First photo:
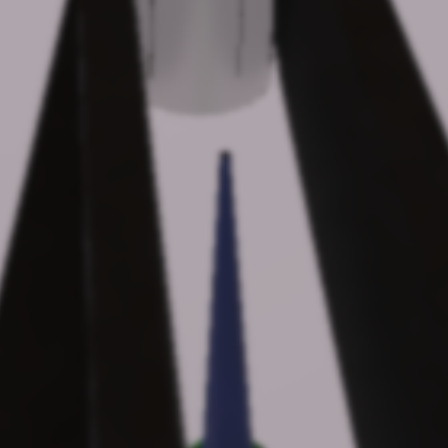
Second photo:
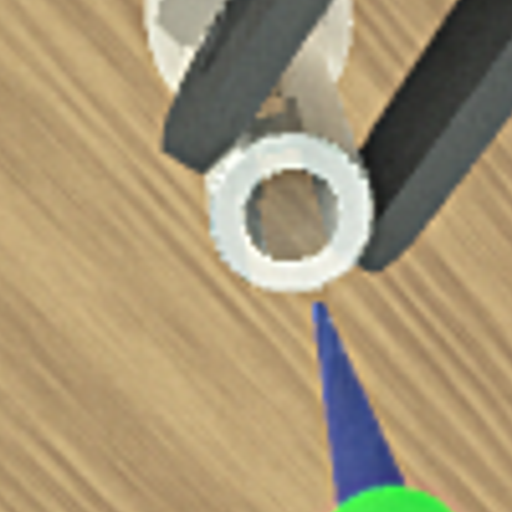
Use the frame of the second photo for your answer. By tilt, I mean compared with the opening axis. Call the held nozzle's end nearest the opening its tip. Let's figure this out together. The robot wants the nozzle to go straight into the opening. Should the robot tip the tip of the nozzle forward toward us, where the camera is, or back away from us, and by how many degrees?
Back away from us, 3 degrees.
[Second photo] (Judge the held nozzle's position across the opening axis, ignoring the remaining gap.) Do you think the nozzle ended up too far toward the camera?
No
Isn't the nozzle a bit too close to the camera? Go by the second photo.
No
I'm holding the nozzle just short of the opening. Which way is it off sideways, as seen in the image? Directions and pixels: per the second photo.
Right.
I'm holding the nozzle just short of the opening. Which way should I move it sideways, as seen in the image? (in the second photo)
Left.
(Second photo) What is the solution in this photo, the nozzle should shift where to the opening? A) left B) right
A
